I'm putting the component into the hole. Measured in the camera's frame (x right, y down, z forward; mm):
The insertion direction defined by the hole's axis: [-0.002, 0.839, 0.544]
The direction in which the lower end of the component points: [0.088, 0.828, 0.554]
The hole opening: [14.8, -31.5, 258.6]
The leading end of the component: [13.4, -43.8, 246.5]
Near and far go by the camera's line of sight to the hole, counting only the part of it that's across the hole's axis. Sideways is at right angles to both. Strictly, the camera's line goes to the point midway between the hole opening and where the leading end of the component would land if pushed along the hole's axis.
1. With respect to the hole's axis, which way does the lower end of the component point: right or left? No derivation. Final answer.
right

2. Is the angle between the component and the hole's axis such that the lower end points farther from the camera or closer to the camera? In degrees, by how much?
farther, 1.2°

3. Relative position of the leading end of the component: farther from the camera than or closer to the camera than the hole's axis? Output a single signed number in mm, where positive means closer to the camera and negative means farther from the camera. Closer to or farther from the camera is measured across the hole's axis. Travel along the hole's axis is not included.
+3.5

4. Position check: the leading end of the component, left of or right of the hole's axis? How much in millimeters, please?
left, 1.3 mm
